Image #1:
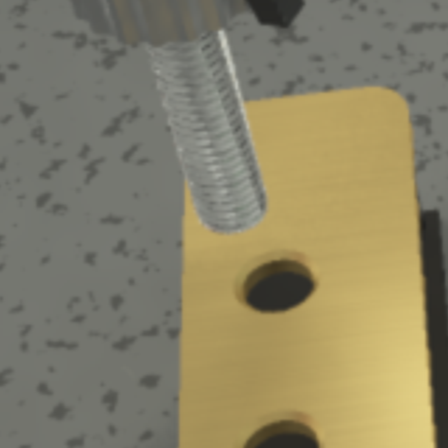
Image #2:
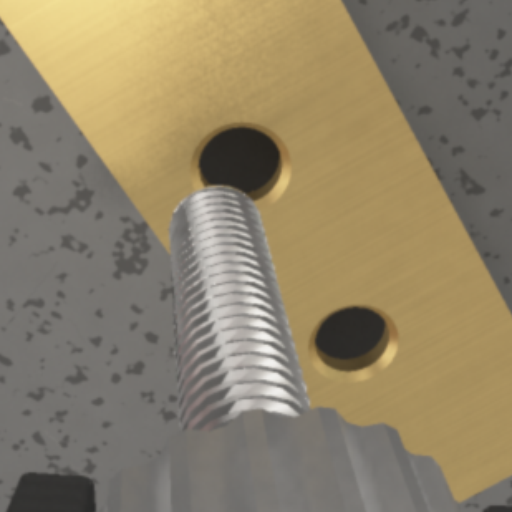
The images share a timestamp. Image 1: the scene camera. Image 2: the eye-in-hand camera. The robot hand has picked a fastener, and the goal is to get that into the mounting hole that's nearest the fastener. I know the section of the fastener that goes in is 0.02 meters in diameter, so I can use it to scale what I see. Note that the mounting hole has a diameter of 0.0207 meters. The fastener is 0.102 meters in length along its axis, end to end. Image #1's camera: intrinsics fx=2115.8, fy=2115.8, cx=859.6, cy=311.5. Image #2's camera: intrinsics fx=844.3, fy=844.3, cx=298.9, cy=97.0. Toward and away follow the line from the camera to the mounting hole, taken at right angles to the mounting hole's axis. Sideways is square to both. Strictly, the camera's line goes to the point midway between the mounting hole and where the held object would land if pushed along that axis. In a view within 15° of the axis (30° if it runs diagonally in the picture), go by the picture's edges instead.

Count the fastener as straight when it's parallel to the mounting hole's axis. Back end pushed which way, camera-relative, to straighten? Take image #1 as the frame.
Away from the camera.
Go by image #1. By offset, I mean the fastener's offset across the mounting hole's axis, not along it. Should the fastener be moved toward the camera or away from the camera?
toward the camera
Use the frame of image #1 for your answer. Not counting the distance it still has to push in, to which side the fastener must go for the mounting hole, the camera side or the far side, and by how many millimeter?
To the camera side, 4.6 mm.
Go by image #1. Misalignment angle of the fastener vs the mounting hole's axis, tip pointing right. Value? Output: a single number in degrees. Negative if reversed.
-1.1
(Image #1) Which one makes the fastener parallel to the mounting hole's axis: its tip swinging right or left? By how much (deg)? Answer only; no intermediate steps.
Right, 1.1°
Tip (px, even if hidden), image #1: (233, 210)
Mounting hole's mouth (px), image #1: (276, 281)
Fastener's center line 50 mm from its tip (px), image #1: (196, 81)
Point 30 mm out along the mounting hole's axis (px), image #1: (255, 209)
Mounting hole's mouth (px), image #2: (241, 169)
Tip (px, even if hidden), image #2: (215, 225)
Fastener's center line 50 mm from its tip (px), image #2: (239, 379)
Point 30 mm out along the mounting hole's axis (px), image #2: (250, 228)
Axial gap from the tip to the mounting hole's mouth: 27.5 mm
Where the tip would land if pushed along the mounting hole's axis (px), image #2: (211, 171)
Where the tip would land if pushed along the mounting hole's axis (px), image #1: (254, 275)
